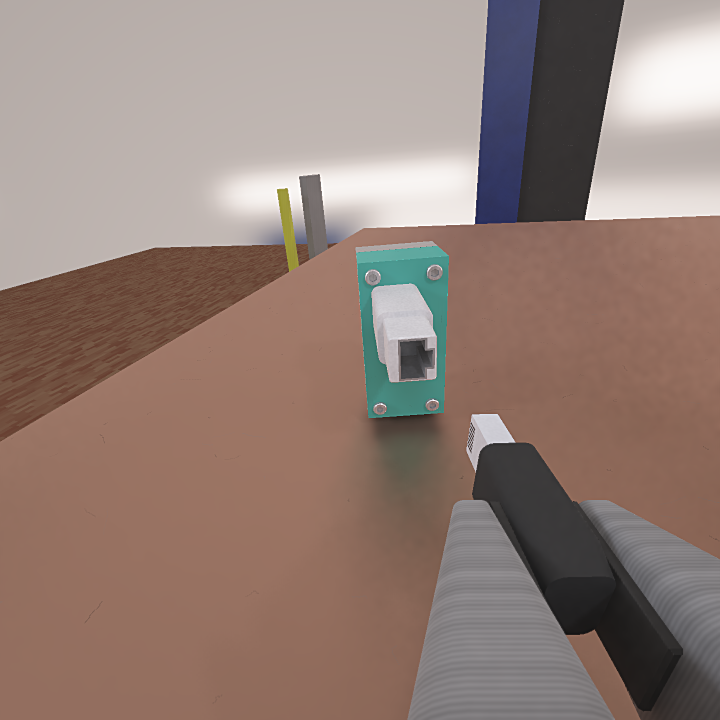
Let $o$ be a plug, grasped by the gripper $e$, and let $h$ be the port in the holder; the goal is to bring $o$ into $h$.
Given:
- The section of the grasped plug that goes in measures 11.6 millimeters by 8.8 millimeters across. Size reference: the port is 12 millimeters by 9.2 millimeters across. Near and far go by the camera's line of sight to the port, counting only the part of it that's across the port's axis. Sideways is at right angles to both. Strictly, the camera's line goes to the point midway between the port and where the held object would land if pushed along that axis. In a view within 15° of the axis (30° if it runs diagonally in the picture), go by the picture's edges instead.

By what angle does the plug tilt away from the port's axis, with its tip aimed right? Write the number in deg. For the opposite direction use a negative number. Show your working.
Tip at [481, 432]
30 mm back along its center line: [530, 526]
If it were straight, that would be at [529, 527]
The difference has a component of 1.5 px right
At about 5.35 px/mm, that's 1.5 / 5.35 = 0.3 mm
Its back end leans asin(0.3 / 30) = 1° that way, so its tip points left
So: -1
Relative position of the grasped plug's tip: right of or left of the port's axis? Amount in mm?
Right, 9.3 mm
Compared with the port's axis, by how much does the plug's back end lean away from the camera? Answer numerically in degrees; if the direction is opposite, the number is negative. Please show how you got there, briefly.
If it were straight, the plug would be seen about 41° from end-on
It's seen about 41° from end-on
Its back end leans 41 - 41 = 0°
So: 0
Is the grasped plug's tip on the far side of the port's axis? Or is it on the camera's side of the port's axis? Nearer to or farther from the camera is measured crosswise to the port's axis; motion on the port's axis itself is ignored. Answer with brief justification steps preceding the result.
Tip at [481, 432], port at [412, 360]
Gap along the axis ≈ 17.1 mm
Pushed straight in, it lands at [463, 397]
Its miss has a component of 53.6 px away from the camera
Scale that way ≈ 2.89 px/mm
Offset = 53.6 / 2.89 = 18.5 mm
So: Far side
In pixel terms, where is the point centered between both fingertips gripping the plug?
[526, 526]
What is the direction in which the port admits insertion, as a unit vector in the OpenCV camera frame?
[-0.02, -0.45, 0.89]
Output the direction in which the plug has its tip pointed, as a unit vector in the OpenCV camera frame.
[-0.02, -0.44, 0.90]
